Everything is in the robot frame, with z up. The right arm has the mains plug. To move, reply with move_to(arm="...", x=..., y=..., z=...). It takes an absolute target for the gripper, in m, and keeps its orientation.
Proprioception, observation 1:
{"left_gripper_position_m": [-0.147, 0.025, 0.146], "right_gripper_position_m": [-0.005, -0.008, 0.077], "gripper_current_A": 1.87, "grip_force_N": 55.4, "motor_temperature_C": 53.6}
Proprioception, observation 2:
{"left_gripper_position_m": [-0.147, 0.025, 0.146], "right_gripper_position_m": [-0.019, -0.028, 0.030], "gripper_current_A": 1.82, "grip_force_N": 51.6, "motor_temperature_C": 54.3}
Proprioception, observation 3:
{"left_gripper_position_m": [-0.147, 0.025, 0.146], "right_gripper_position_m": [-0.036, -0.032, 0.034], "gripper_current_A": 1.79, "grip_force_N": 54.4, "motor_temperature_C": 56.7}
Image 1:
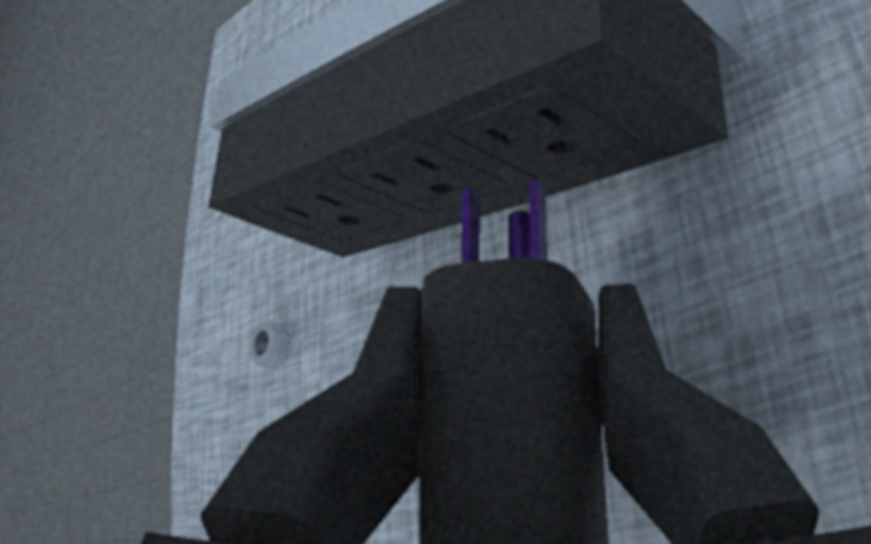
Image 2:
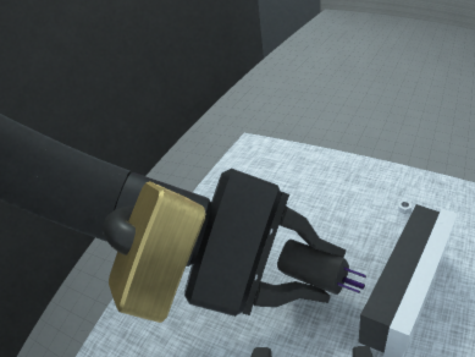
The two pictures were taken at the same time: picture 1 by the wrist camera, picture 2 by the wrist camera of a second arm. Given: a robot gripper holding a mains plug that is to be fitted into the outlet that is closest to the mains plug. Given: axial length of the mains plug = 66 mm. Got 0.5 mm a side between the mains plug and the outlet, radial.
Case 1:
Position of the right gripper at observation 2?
[-0.019, -0.028, 0.030]
